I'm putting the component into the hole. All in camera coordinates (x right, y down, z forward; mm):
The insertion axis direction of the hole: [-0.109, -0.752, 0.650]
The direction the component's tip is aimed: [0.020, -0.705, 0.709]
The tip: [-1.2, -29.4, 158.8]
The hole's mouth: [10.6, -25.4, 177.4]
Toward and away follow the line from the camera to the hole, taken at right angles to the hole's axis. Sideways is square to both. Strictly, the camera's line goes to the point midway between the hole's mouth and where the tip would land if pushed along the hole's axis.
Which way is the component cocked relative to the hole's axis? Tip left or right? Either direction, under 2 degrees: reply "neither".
right
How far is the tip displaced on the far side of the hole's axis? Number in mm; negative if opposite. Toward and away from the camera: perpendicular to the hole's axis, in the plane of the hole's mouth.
-18.6
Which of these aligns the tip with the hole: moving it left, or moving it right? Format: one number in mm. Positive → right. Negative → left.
9.7
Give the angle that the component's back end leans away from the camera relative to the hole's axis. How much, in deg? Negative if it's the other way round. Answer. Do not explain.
-6
